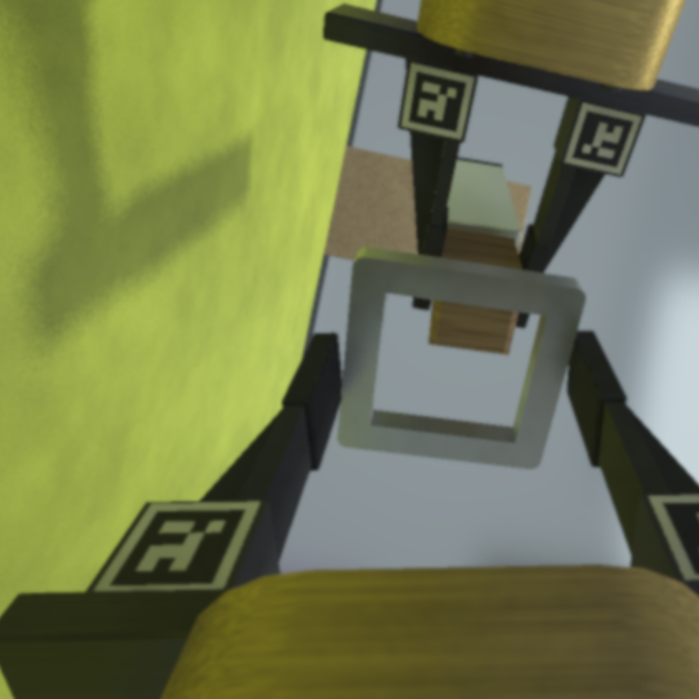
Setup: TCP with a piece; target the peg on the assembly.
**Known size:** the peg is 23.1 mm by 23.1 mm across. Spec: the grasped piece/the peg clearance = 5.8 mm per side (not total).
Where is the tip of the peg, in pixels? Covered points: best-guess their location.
(475, 317)
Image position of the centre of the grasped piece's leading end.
(454, 358)
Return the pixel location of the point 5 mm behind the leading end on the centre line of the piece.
(454, 370)
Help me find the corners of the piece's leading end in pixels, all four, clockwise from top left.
(358, 244), (583, 278), (535, 453), (341, 429)
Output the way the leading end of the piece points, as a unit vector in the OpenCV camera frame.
[-0.02, -0.42, 0.91]
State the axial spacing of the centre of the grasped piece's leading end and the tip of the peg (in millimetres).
22.7
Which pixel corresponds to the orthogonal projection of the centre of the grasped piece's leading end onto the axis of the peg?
(478, 362)
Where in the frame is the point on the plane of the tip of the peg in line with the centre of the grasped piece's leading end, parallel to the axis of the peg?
(455, 314)
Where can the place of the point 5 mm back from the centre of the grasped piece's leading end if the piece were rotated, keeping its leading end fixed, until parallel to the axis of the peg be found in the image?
(454, 370)
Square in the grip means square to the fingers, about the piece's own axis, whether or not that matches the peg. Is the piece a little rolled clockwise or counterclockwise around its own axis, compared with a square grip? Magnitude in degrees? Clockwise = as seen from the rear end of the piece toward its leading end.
9.1° clockwise
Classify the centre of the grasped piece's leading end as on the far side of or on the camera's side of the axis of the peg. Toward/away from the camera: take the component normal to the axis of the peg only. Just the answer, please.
camera's side
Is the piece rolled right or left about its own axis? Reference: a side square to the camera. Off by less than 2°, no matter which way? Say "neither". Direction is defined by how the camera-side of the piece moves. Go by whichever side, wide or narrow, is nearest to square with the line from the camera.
right
